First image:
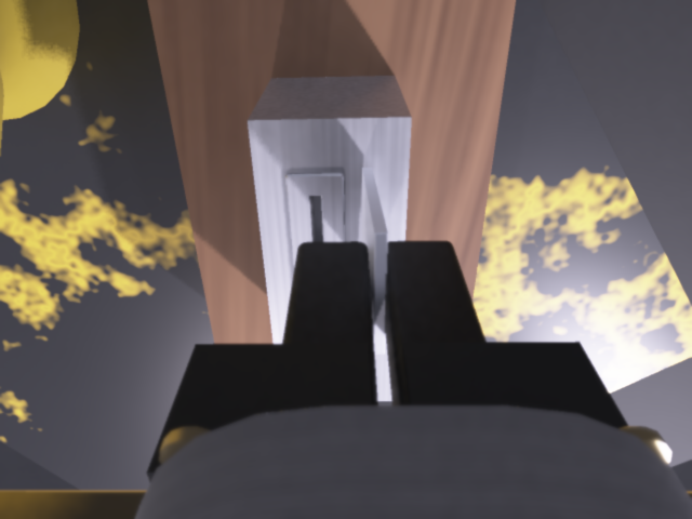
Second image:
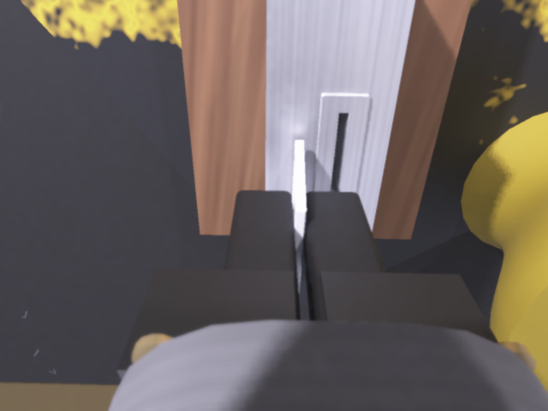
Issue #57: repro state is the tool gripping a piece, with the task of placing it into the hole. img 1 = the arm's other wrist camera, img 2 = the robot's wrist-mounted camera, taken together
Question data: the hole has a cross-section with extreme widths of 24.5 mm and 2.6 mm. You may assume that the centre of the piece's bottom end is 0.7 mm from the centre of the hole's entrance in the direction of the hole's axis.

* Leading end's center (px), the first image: (366, 219)
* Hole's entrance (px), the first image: (317, 245)
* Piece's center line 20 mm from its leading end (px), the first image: (374, 263)
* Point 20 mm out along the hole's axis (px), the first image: (313, 295)
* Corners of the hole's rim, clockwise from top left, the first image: (309, 196), (321, 196), (325, 288), (314, 289)
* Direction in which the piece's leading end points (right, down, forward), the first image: [-0.02, -0.48, 0.88]
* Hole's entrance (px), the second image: (339, 156)
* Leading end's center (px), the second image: (297, 178)
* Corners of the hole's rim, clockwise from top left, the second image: (339, 113), (349, 113), (339, 195), (330, 195)
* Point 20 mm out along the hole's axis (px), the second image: (349, 194)
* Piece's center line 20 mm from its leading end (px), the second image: (297, 221)
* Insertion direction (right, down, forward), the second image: [0.02, -0.54, 0.84]
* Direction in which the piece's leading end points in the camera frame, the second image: [0.06, -0.58, 0.81]
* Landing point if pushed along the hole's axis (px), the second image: (296, 177)
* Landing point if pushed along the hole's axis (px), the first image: (366, 218)

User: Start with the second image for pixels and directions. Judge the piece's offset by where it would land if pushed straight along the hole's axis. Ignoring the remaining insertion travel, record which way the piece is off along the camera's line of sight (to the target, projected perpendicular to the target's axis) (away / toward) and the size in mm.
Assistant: Away, 4 mm

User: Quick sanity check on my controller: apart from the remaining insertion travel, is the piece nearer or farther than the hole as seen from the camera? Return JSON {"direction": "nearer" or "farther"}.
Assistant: {"direction": "farther"}

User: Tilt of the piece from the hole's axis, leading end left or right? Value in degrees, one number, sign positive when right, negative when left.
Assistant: +2

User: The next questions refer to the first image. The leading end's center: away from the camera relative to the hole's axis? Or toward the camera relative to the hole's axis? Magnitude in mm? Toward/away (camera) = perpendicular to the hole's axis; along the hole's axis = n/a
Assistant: Toward, 7 mm

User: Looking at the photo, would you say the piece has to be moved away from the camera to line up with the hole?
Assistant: Yes
